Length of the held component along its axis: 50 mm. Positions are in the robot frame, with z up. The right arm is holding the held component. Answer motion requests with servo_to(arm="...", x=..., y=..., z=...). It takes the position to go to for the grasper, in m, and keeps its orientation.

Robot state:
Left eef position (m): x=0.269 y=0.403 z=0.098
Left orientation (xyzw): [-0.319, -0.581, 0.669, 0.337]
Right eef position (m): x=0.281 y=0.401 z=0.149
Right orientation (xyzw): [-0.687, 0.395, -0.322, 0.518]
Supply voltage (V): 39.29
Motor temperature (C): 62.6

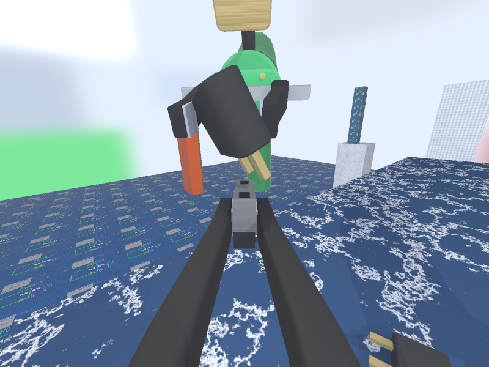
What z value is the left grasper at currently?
0.098
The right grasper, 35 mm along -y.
servo_to(arm="right", x=0.281, y=0.366, z=0.149)
